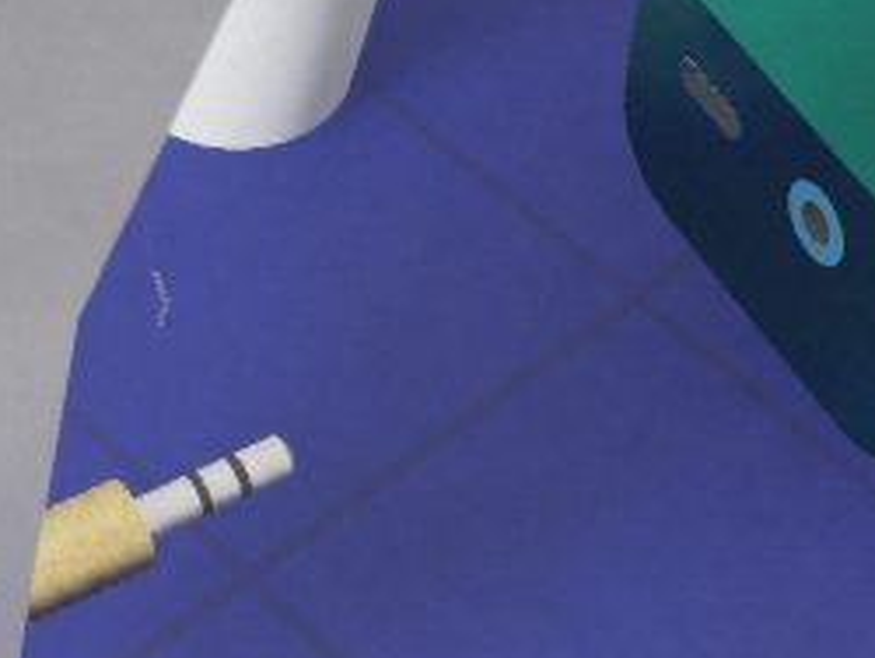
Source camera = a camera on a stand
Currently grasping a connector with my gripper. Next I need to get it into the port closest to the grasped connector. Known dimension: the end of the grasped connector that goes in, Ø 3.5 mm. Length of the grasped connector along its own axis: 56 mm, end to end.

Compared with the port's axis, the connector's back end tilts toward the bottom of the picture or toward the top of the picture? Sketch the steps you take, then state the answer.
Tip at (287, 453)
20 mm back along its center line: (64, 555)
If it were straight, that would be at (60, 545)
The difference has a component of 10.8 px toward the bottom of the picture
At about 12.99 px/mm, that's 10.8 / 12.99 = 0.8 mm
Its back end leans asin(0.8 / 20) = 2° that way, so its tip points toward the top of the picture
So: Down
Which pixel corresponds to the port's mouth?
(816, 223)
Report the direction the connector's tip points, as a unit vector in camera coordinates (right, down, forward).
[0.88, -0.36, 0.31]
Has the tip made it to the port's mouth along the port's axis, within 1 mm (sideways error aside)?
No
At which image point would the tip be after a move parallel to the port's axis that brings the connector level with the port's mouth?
(812, 241)
